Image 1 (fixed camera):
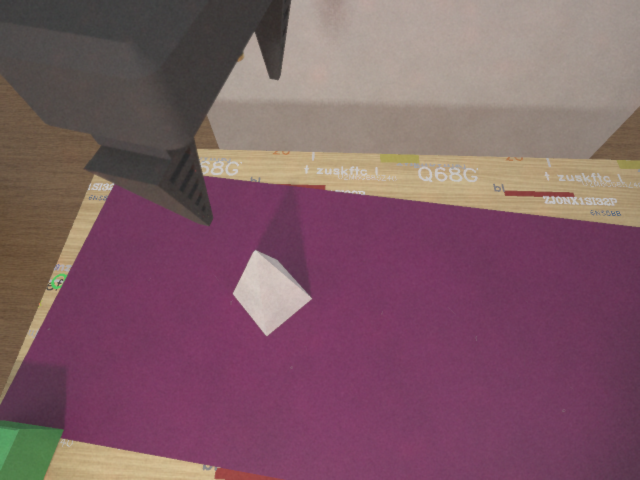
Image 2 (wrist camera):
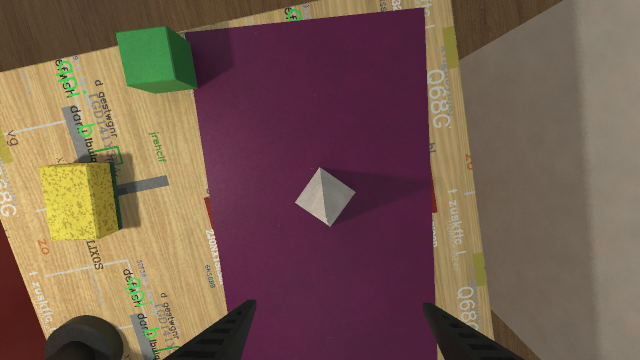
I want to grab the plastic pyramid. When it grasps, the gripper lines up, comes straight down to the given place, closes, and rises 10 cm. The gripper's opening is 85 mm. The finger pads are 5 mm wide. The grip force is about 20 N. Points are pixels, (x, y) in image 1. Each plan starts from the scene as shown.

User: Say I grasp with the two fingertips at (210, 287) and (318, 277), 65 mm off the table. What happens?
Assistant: It slips out as the fingers close.

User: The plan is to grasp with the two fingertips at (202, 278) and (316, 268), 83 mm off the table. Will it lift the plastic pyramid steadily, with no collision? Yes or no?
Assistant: No
